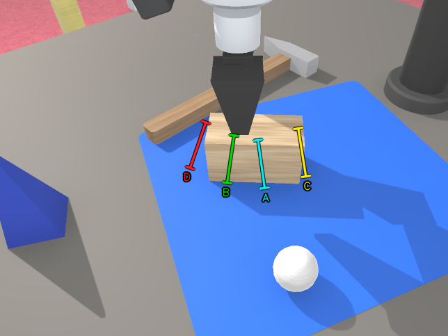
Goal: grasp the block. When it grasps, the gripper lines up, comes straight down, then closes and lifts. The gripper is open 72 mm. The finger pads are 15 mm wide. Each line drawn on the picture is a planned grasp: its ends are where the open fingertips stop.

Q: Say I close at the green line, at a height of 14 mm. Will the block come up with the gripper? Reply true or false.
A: true
